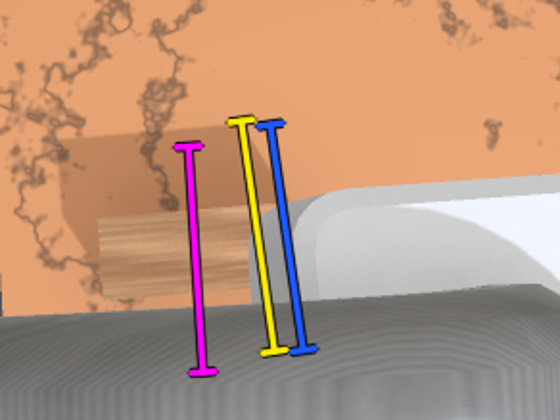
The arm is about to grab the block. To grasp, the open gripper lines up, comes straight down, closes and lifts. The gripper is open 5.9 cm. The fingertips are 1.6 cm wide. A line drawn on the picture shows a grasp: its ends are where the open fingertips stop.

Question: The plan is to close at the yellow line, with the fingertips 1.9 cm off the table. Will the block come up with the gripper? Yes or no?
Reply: Yes
